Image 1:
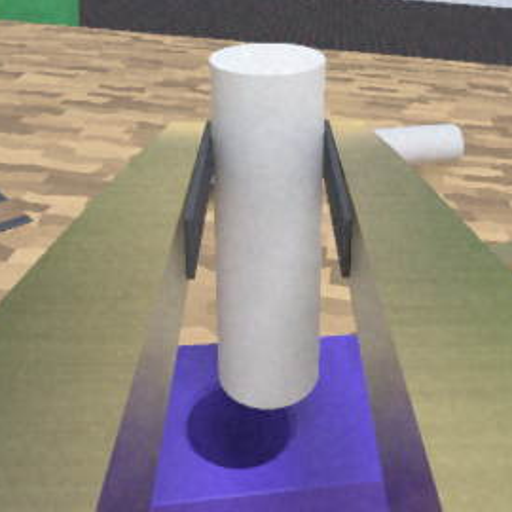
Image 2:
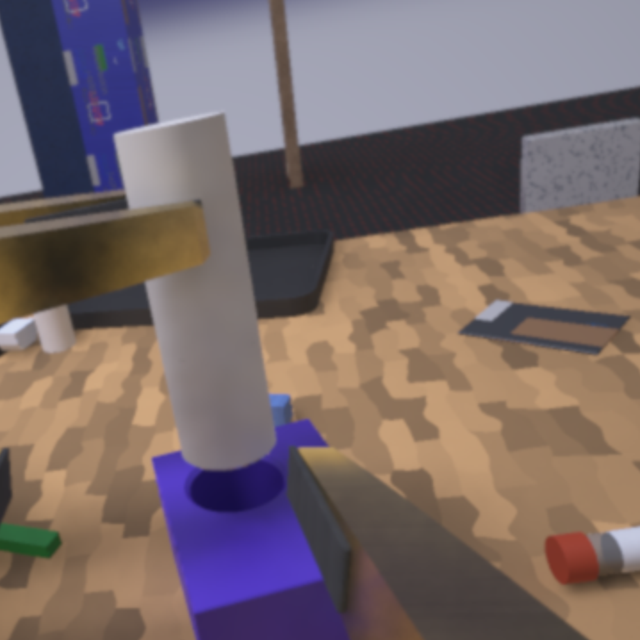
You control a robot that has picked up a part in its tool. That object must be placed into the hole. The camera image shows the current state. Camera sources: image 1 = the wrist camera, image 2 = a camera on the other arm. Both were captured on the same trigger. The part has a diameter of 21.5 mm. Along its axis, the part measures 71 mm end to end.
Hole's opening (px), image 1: (239, 419)
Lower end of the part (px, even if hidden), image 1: (268, 373)
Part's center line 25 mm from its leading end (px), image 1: (268, 271)
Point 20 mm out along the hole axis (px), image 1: (244, 342)
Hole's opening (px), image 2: (235, 480)
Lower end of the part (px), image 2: (229, 448)
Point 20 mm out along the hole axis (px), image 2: (223, 408)
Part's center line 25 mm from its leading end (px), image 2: (210, 345)
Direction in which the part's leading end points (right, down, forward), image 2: [0.19, 0.91, 0.36]
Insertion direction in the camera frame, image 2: [0.18, 0.89, 0.43]
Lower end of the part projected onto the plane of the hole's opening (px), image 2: (237, 493)
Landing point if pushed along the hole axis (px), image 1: (264, 421)

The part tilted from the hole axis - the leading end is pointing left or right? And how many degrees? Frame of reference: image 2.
1° right

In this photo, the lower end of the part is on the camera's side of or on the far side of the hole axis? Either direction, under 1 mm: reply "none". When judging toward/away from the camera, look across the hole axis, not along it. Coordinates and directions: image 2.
Camera's side

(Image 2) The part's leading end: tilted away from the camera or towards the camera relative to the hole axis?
Towards
